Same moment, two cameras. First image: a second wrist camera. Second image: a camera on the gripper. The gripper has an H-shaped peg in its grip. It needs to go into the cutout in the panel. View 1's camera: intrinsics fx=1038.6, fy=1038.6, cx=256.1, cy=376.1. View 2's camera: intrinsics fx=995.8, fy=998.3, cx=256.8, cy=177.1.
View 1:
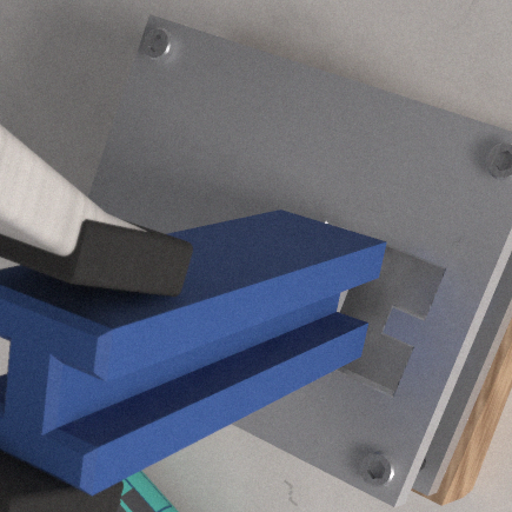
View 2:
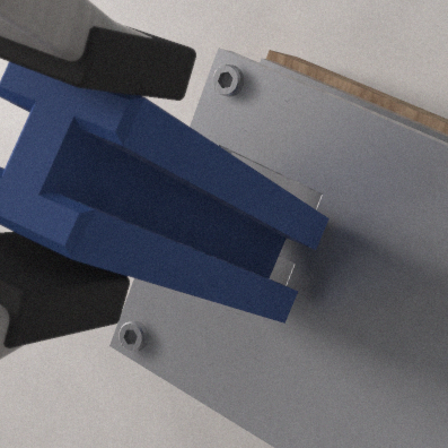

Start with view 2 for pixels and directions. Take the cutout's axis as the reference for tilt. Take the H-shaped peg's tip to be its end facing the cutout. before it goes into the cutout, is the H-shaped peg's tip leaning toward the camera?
no

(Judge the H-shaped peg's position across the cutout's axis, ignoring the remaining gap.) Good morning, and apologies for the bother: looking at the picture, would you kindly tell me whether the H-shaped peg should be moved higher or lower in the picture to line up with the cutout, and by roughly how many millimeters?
Higher, by 6 mm

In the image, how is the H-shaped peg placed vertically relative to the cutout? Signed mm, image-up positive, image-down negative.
-6 mm

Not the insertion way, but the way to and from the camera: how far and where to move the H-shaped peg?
5 mm farther from the camera

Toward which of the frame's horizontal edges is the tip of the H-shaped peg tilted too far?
Toward the bottom edge

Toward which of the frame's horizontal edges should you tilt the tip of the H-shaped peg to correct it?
Toward the top edge

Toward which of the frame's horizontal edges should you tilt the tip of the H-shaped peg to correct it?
Toward the top edge

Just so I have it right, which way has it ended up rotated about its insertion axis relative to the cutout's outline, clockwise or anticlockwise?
Anticlockwise

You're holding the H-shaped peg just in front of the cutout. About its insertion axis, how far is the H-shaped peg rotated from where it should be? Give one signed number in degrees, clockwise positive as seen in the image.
-4°
